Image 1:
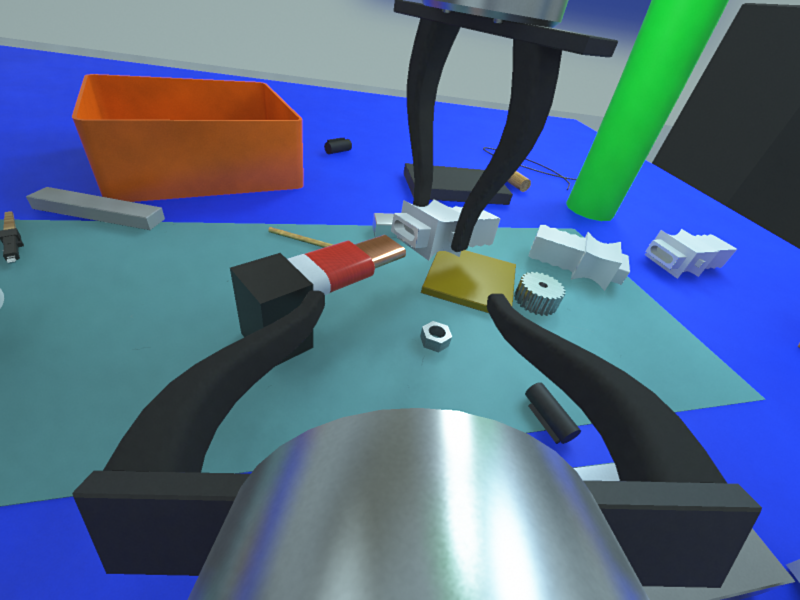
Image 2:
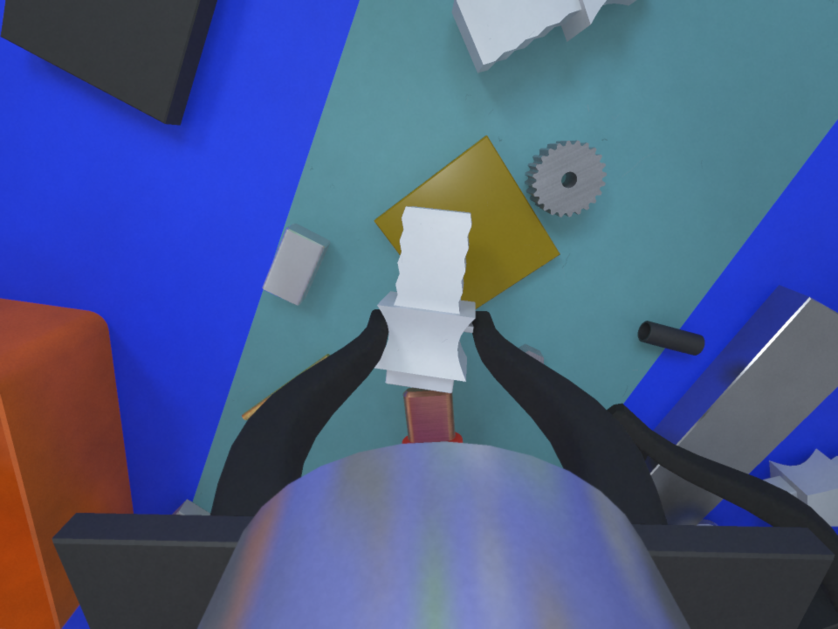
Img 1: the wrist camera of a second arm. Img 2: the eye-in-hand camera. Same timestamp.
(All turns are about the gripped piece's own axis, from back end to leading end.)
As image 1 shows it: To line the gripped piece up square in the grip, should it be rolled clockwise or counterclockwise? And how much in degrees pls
6.5° clockwise

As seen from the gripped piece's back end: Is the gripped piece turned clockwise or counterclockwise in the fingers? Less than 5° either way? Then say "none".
clockwise

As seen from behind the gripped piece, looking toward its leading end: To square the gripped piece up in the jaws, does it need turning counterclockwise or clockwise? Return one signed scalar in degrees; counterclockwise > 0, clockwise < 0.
6.5
